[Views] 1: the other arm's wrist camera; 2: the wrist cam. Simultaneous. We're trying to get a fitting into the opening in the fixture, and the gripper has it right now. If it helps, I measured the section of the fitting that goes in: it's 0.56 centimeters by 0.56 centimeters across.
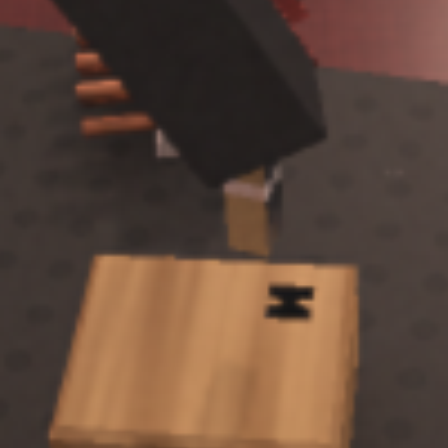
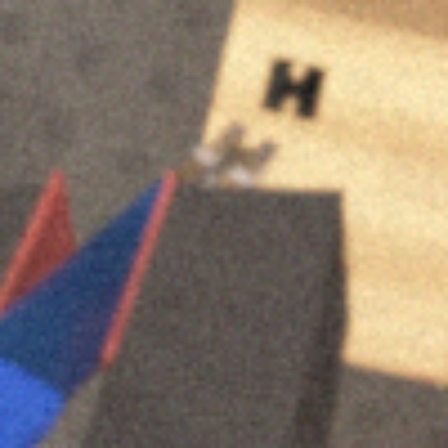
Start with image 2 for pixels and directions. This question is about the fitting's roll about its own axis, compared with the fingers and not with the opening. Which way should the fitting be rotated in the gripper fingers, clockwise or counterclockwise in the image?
Counterclockwise
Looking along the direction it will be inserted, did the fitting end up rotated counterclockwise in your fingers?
No
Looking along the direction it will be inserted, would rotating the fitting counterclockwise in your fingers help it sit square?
Yes
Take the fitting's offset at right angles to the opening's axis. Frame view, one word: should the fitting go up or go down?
up
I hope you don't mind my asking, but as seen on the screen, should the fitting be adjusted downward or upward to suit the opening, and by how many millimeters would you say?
Upward, 4 mm
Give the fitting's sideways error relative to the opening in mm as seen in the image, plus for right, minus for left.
-2 mm
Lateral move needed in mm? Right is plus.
2 mm
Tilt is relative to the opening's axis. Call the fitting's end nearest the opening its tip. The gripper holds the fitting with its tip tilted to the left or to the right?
The tip is tilted to the right.
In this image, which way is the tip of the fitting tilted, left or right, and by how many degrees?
Right, 3.4 degrees
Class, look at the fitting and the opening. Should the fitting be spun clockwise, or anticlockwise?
anticlockwise
